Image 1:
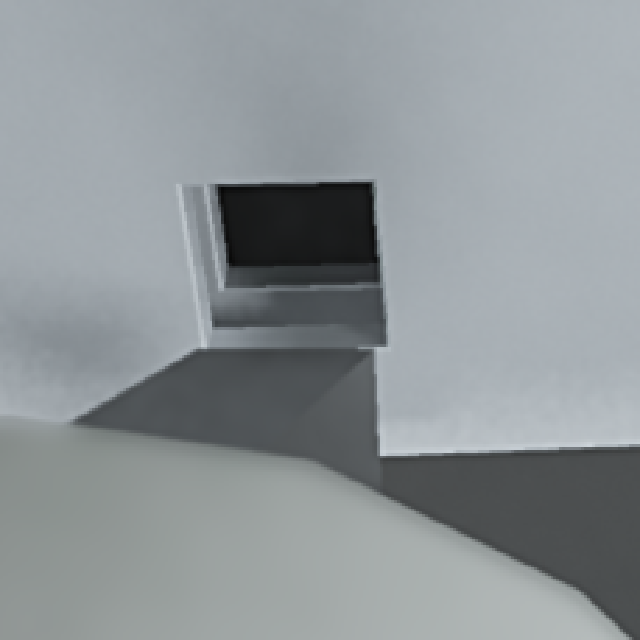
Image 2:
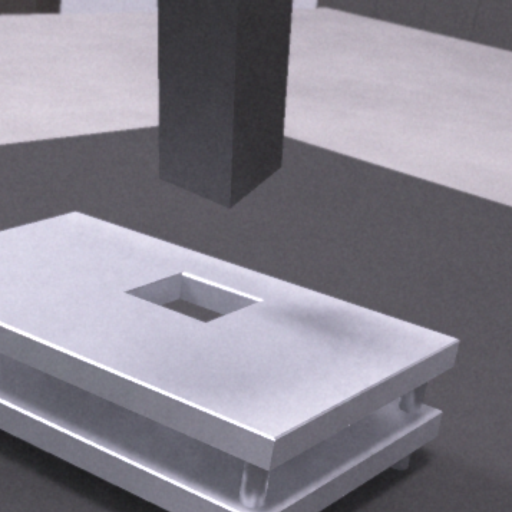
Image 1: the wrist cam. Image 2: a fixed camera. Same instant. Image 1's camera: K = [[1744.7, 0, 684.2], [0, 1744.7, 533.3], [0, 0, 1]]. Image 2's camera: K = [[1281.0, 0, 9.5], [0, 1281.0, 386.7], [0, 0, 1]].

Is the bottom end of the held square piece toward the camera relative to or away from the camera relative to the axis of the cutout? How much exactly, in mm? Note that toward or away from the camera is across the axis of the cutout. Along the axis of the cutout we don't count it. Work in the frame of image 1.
Away, 6.1 mm

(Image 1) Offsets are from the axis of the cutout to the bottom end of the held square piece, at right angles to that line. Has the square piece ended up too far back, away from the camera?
Yes

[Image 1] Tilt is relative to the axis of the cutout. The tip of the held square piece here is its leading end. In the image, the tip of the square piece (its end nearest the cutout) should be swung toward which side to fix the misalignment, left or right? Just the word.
left

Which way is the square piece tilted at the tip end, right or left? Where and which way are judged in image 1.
Right

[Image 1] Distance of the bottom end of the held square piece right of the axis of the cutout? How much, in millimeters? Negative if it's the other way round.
3.5

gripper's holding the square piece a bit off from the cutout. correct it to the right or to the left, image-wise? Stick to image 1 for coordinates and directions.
to the left

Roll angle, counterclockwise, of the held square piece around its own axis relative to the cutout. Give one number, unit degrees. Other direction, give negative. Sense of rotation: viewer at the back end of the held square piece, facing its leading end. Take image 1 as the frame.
0.0

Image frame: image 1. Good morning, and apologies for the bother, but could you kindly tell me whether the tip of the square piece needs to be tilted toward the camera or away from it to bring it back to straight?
Toward
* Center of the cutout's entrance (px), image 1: (287, 270)
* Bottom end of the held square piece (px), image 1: (291, 435)
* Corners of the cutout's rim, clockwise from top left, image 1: (180, 187), (372, 182), (387, 347), (206, 354)
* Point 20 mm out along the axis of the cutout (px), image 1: (273, 349)
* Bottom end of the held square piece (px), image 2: (220, 172)
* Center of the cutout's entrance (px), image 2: (193, 296)
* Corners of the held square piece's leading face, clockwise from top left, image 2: (159, 178), (211, 139), (281, 167), (230, 208)
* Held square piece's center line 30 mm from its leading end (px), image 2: (223, 54)
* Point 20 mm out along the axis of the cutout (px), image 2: (205, 213)
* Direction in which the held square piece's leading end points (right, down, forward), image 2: [0.09, 0.72, 0.69]
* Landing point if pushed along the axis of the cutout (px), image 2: (203, 287)
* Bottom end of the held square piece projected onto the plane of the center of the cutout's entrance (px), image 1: (309, 318)
